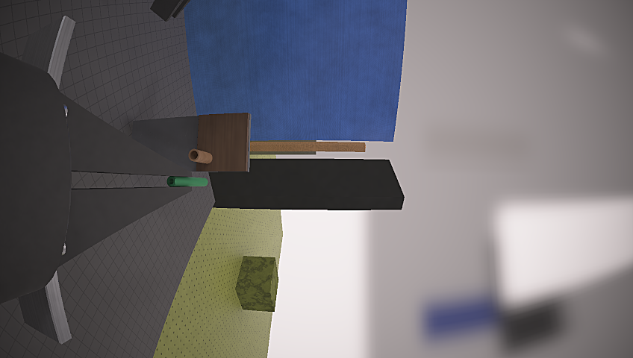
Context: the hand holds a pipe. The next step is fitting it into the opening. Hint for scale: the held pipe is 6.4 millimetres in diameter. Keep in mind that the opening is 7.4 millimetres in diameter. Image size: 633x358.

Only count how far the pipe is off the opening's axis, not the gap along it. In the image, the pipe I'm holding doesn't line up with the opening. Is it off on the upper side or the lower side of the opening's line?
lower
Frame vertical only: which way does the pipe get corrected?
Toward the top
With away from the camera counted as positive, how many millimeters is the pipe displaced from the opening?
-17.3 mm
